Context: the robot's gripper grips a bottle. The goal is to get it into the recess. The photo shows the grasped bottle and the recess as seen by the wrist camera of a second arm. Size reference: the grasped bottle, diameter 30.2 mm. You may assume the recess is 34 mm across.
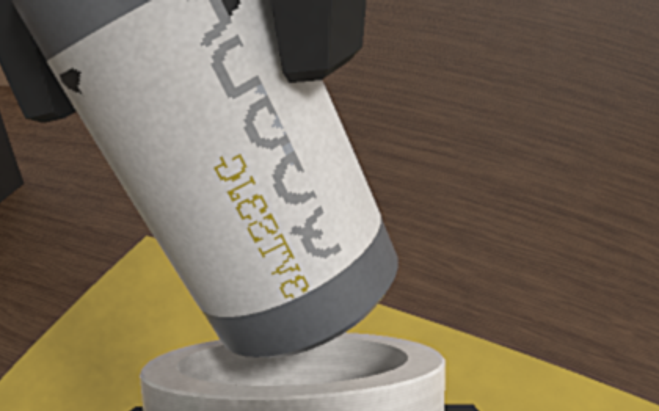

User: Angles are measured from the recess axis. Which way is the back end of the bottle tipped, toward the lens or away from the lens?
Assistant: Toward the lens

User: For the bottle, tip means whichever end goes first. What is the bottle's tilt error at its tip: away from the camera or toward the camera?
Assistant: The tip is off by 24° away from the camera.

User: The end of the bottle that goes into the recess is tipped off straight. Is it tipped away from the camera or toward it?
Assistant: away

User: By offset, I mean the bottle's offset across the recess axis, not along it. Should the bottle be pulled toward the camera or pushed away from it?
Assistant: pulled

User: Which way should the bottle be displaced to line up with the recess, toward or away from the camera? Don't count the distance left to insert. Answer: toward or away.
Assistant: toward

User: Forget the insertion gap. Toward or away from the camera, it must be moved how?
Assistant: Toward the camera

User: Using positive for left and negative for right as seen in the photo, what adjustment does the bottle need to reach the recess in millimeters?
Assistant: +3 mm

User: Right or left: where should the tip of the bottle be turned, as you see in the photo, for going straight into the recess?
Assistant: left

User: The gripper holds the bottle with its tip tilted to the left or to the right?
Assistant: The tip is tilted to the right.
